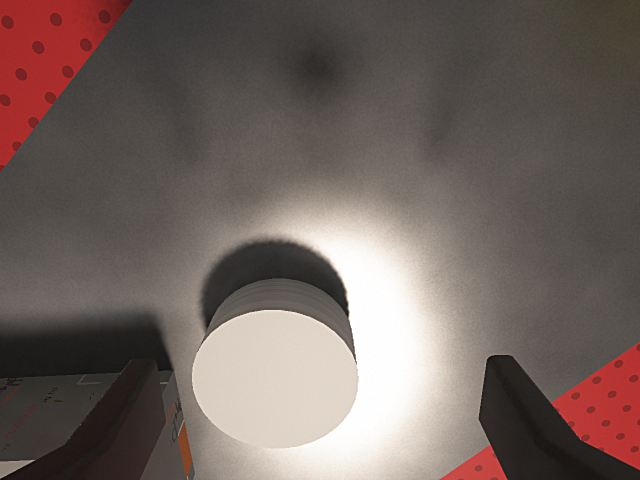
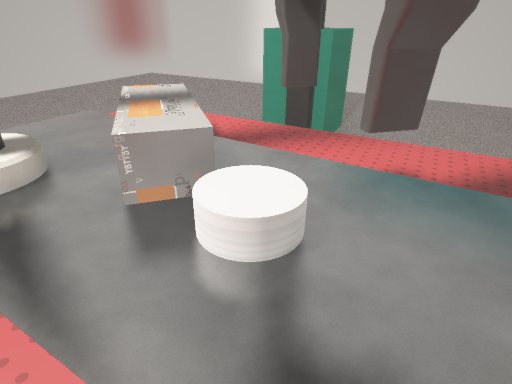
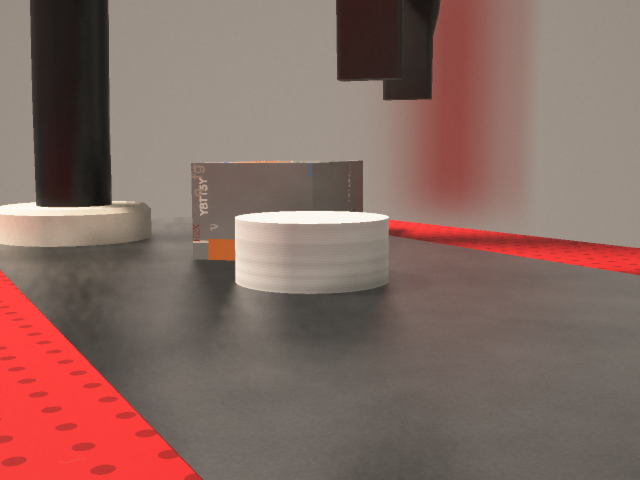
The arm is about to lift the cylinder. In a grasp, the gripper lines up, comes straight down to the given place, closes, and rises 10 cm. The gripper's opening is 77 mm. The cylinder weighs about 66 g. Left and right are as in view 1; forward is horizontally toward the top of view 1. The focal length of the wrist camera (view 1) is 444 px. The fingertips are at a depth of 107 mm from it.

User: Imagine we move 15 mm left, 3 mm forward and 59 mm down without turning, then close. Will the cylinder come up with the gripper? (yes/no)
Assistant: no

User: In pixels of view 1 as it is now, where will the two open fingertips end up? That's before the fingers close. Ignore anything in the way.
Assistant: (173, 277) and (386, 275)

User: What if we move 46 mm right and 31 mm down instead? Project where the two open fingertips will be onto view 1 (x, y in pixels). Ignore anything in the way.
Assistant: (347, 325) and (598, 322)

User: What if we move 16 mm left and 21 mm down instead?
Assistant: (130, 344) and (402, 342)

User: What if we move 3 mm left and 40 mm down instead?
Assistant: (193, 311) and (430, 309)

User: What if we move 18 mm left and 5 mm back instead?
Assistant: (92, 409) and (407, 406)
